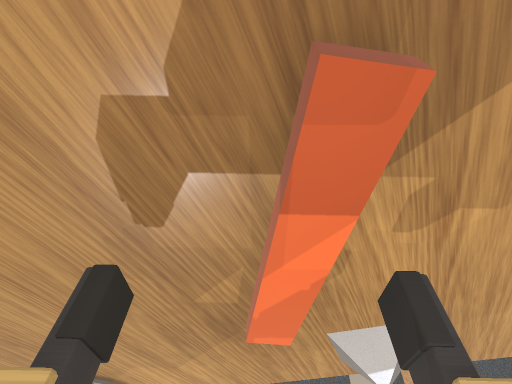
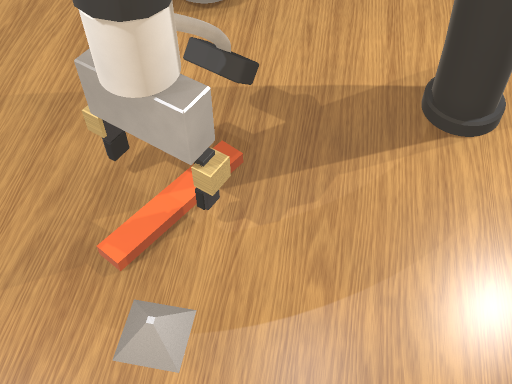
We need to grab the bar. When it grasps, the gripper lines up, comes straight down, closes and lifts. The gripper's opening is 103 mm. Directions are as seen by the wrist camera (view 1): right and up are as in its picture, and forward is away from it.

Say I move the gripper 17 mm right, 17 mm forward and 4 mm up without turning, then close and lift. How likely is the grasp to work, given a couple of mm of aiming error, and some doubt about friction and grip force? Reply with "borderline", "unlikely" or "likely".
likely
